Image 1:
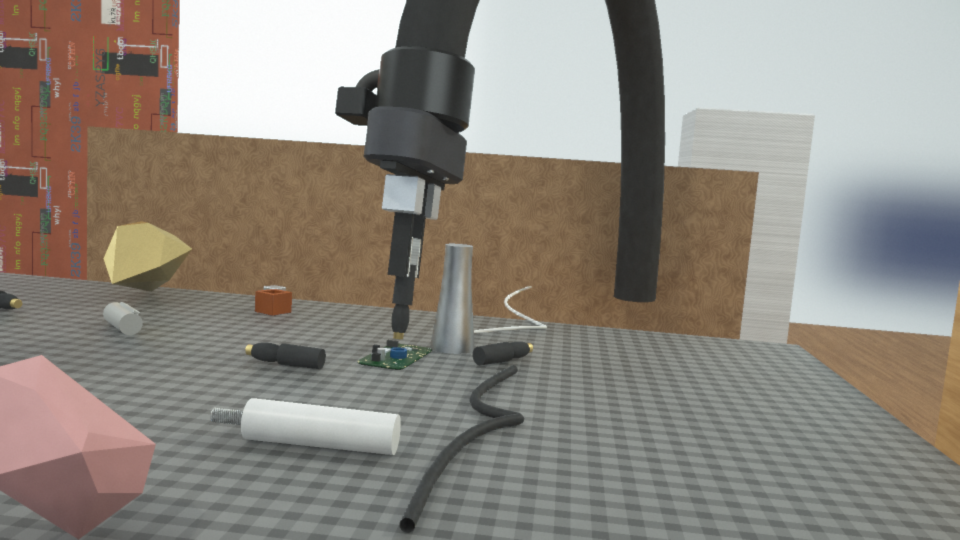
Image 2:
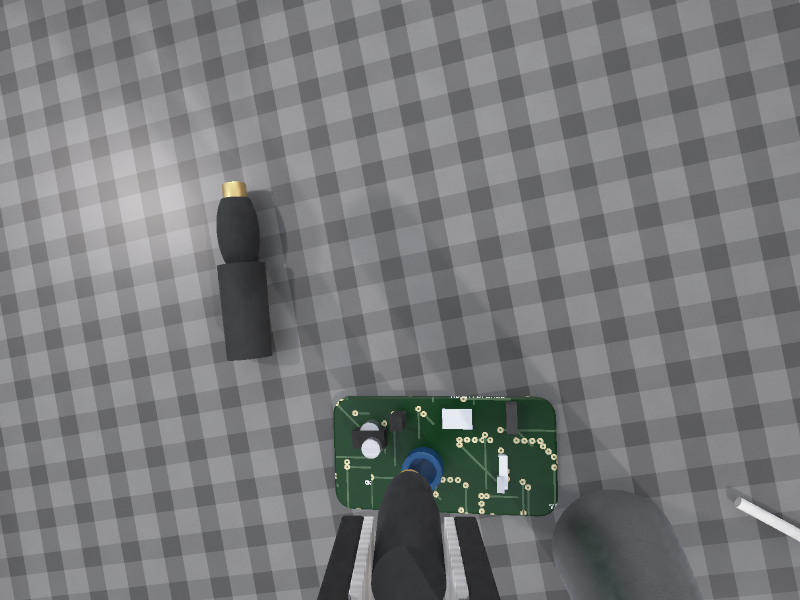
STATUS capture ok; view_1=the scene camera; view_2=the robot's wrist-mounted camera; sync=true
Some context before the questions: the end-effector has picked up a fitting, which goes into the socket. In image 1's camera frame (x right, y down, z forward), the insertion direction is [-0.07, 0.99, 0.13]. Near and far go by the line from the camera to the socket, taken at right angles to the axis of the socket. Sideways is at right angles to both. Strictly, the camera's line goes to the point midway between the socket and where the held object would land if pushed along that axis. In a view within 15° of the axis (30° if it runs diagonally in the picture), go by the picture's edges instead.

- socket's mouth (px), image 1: (398, 349)
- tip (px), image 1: (398, 338)
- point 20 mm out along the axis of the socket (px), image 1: (400, 324)
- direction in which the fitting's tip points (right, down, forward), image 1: [-0.11, 0.99, -0.02]
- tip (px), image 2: (409, 481)
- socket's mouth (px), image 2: (421, 472)
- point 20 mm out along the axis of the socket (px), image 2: (412, 495)
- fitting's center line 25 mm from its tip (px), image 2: (408, 514)
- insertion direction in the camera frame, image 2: [0.17, -0.01, 0.99]
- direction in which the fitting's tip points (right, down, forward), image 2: [0.02, -0.01, 1.00]
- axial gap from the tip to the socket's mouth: 9 mm
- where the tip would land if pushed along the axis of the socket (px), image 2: (413, 472)
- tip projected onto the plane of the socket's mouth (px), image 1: (397, 349)
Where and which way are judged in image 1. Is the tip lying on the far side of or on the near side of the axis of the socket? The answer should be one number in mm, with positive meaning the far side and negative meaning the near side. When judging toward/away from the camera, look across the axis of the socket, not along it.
-2
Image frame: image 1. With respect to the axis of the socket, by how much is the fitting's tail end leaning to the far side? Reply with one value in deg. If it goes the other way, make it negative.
+8
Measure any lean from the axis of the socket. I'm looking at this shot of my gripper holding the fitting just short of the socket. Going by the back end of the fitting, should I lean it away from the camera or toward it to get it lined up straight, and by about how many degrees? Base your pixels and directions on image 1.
Toward the camera, 8°
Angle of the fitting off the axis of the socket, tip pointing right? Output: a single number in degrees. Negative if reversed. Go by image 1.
-3
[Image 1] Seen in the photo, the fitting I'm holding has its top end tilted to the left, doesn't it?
No
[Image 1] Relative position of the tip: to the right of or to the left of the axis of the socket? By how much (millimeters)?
1 mm left
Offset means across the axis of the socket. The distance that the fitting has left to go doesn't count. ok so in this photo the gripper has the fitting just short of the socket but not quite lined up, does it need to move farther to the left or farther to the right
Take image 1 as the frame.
farther to the right
